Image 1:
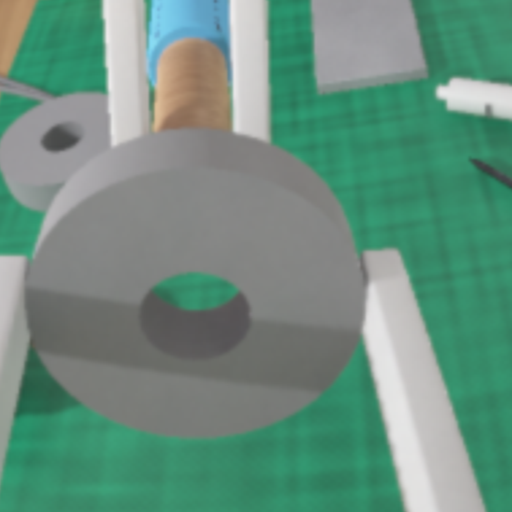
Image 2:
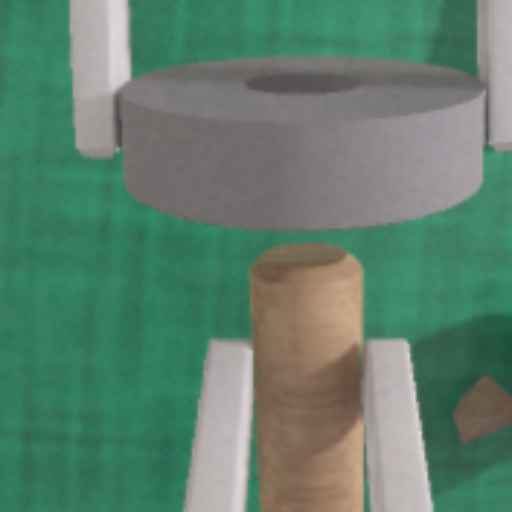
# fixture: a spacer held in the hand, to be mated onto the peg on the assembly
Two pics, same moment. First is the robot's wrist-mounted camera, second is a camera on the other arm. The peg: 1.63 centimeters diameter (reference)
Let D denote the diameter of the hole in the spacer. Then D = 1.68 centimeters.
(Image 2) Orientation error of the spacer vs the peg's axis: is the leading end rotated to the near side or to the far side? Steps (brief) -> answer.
If it were straight, the spacer would be seen about 78° from end-on
It's seen about 74° from end-on
Its tail end leans 78 - 74 = 4° to the near side, so its leading end points to the far side
Answer: Far side
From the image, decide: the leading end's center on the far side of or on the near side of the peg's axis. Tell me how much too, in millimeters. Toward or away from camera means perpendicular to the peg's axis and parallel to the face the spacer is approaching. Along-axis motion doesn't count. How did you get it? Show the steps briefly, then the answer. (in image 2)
Image 2: leading end at (303, 174), peg at (305, 254)
Image 1: leading end at (195, 269), peg at (194, 219)
Let g be the gap along the axis, d the offset away from image 2's camera, and s the offset to the right in image 2
s ≈ 0.1 mm
In image 2 it looks 11.6 mm out along the axis: 0.96 g + 0.29 d = 11.6
In image 1 it looks 8.1 mm out along the axis: 0.56 g + 0.83 d + 0.04 s = 8.1
Solving: g = 11.5 mm, d = 2.0 mm
Answer: Far side, 2.0 mm
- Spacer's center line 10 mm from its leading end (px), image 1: (195, 304)
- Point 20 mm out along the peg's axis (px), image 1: (195, 291)
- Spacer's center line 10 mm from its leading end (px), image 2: (302, 106)
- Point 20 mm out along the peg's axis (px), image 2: (301, 119)
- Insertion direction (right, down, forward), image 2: [0.02, 1.00, 0.09]
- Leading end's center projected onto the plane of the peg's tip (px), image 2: (305, 250)
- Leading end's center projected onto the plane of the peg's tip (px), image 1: (195, 229)
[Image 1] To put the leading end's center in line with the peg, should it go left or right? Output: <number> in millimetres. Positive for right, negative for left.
0.0
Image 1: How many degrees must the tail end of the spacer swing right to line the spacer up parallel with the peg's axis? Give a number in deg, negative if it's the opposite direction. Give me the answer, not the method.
1
